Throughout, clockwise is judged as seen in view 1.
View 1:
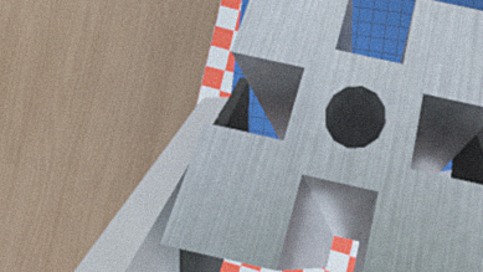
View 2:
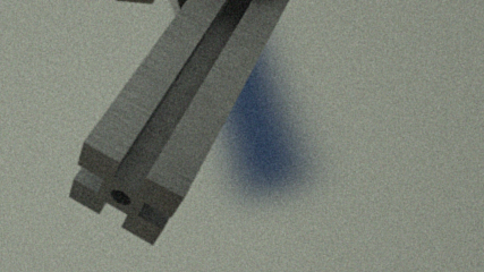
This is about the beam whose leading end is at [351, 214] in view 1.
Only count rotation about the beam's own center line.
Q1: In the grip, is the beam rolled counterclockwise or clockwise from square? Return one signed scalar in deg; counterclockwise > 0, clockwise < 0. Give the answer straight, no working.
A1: -10

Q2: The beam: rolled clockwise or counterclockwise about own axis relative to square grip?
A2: clockwise
